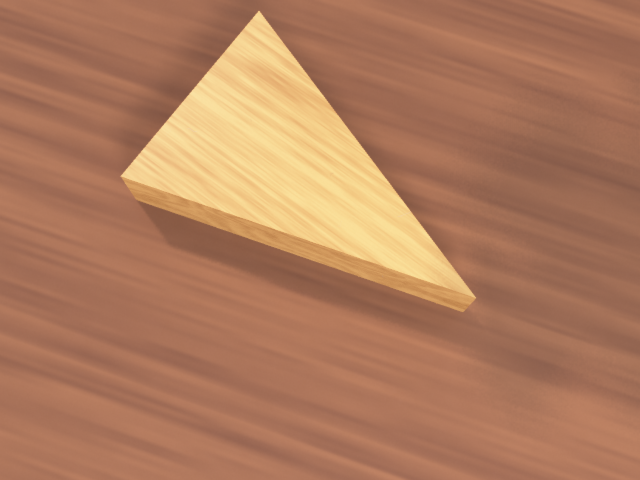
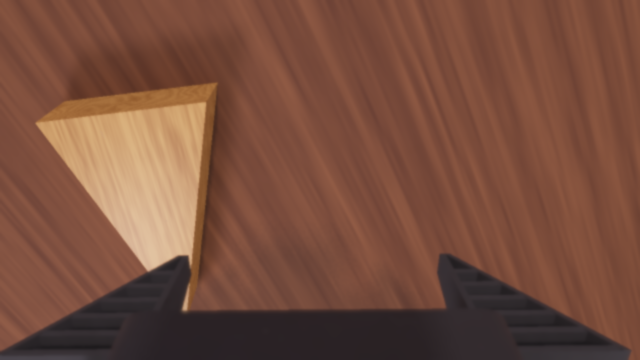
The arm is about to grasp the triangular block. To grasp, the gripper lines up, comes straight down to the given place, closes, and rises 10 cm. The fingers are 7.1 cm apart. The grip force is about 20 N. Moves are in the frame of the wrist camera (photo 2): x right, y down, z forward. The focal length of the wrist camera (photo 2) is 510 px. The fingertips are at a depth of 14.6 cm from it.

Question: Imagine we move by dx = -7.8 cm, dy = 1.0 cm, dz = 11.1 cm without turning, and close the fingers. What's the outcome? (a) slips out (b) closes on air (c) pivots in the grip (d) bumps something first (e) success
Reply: e

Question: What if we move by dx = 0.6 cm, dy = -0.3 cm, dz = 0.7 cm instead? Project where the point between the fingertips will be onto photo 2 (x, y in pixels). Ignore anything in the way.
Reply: (335, 251)

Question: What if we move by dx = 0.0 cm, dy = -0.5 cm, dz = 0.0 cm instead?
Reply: (314, 247)

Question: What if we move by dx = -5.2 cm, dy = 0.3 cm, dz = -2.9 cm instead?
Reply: (85, 297)

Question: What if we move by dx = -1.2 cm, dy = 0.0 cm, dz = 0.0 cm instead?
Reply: (272, 263)

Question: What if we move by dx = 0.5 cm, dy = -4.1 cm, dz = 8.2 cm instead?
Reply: (327, 141)

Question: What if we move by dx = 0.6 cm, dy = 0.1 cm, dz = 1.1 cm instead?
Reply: (335, 261)
